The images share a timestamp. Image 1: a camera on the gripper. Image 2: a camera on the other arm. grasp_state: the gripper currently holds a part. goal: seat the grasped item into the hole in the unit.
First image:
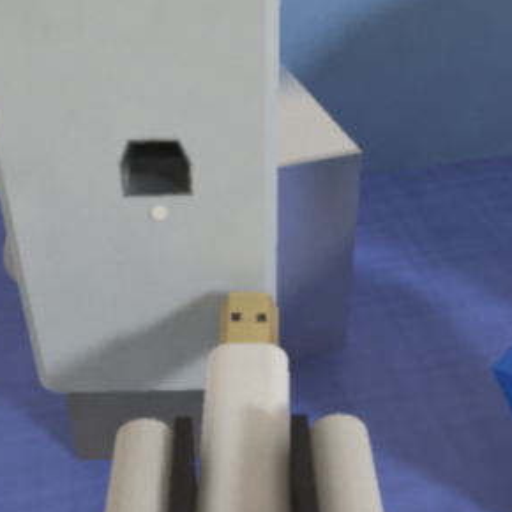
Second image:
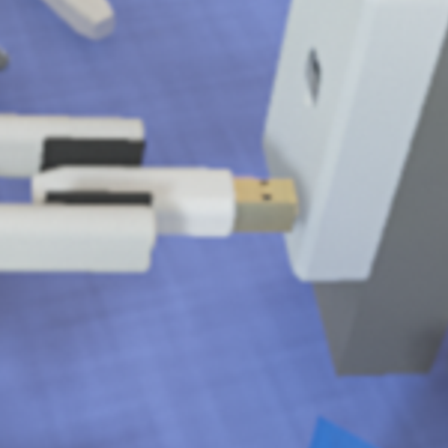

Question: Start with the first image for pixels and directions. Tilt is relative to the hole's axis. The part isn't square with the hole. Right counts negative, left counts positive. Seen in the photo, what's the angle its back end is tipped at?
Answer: 3°
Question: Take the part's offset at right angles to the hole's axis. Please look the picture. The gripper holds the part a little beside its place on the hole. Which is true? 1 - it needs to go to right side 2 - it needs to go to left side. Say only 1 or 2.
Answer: 2
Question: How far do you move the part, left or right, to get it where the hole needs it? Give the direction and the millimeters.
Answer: 13.5 mm left
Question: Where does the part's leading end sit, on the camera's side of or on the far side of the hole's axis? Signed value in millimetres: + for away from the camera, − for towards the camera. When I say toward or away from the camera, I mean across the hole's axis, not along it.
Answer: 21.3
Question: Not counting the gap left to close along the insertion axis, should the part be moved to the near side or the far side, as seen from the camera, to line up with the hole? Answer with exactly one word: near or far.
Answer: near
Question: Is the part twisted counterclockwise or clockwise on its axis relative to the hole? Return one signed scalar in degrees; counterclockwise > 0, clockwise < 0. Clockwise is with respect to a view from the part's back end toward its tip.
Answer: 0
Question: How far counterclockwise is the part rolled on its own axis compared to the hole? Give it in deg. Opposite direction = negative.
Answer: 0
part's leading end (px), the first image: (250, 310)
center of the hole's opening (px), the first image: (155, 168)
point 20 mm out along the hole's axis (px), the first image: (144, 259)
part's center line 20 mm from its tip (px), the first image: (246, 414)
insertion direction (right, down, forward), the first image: [-0.01, -0.59, 0.81]
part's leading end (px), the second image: (292, 203)
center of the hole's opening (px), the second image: (313, 73)
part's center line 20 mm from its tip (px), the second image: (187, 201)
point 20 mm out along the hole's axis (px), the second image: (208, 74)
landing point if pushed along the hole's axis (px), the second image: (307, 203)
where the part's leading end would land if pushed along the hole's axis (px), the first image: (249, 297)
